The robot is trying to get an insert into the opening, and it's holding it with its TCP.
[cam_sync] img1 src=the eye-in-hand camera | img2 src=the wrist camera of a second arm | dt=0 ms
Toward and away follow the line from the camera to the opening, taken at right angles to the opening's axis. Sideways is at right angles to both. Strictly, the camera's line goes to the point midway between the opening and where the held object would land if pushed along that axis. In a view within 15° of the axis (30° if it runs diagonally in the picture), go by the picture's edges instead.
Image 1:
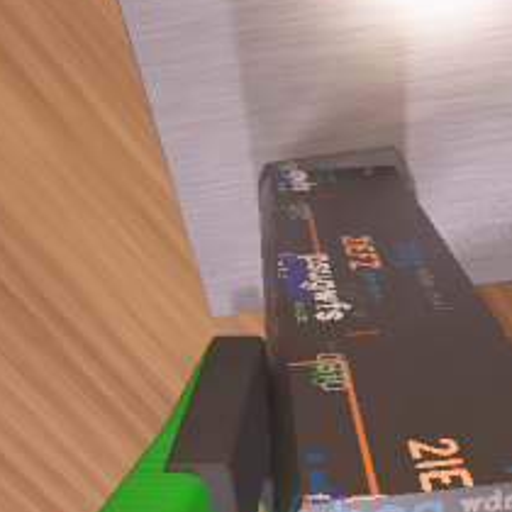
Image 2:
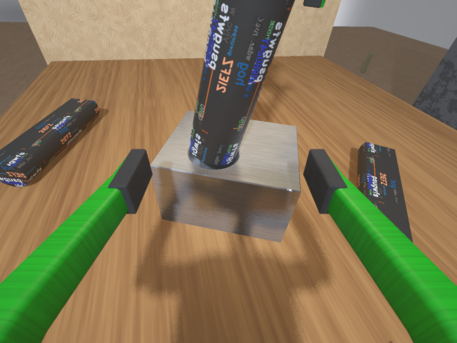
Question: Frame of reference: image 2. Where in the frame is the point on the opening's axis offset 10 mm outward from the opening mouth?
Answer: [214, 142]
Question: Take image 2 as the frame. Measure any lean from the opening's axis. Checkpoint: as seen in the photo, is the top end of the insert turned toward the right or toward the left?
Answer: right
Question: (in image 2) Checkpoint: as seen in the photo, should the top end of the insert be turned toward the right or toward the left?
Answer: left
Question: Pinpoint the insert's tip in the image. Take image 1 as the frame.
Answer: [334, 211]
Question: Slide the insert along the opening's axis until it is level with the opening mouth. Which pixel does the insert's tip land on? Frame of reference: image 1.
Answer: [336, 206]
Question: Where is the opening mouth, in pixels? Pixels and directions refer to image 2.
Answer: [214, 152]
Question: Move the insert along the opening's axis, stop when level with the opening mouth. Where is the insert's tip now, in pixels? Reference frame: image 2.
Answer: [213, 152]
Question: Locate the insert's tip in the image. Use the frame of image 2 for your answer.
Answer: [213, 148]
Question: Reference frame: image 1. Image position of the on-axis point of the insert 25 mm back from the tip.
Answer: [343, 239]
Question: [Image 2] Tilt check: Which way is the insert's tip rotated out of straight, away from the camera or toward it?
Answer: The tip is rotated 2° away from the camera.
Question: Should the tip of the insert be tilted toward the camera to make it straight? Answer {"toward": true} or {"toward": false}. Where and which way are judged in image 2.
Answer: {"toward": true}
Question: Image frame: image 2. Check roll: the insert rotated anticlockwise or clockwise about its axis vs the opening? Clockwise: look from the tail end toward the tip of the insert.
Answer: clockwise
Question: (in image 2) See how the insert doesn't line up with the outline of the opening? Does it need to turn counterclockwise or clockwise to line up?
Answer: counterclockwise
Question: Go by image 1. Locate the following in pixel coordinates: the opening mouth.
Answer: [337, 204]
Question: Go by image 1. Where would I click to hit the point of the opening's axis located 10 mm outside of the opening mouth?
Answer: [334, 215]
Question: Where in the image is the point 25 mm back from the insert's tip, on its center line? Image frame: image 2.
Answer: [219, 123]
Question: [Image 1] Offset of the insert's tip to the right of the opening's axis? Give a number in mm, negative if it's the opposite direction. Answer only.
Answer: -0.3
